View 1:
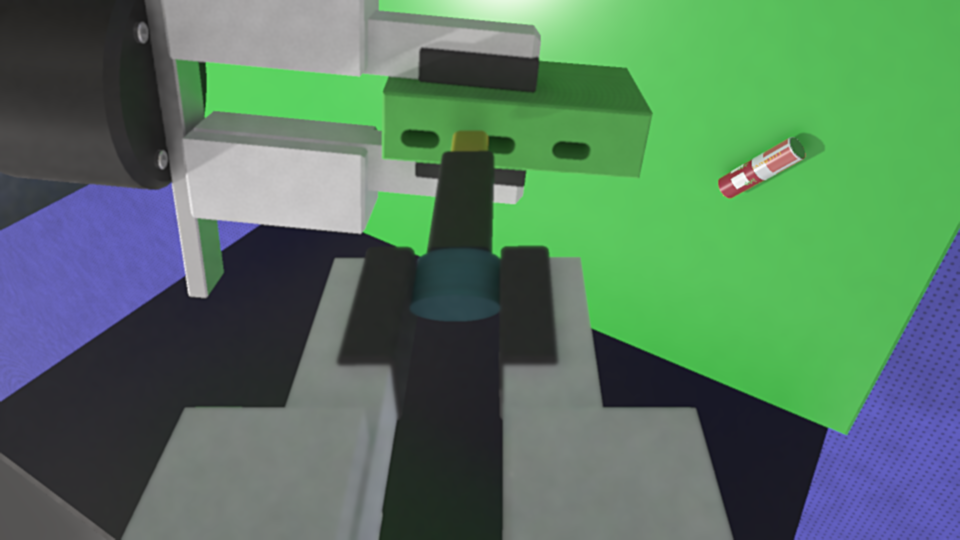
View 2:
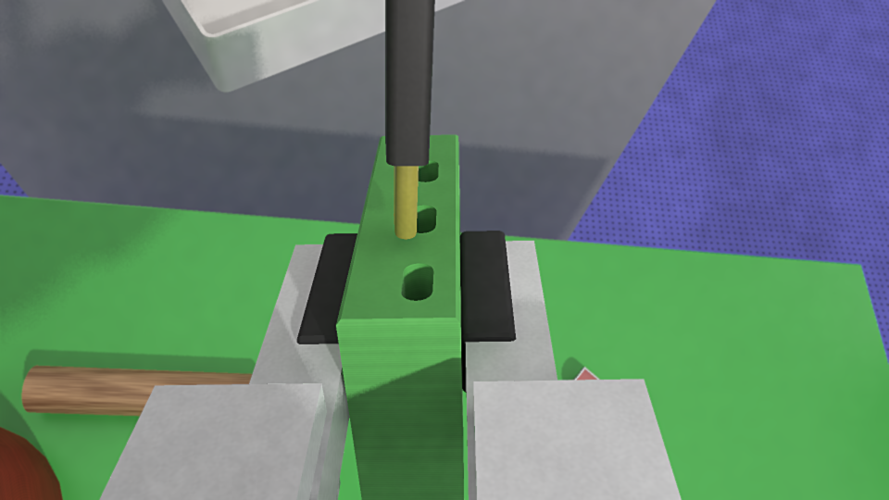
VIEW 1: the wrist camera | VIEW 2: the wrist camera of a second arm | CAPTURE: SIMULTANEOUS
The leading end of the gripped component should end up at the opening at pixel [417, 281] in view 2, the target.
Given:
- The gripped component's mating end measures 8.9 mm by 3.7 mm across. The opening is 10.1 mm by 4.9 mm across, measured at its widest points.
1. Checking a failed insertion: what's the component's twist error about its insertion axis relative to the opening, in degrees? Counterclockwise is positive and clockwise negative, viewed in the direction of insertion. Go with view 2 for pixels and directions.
6°
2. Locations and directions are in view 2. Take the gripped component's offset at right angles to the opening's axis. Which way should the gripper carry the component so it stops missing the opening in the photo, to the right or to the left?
It should carry it to the right.
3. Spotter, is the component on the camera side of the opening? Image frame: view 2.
No
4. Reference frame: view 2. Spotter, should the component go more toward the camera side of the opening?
Yes
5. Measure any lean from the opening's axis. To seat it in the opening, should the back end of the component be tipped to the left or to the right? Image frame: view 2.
left
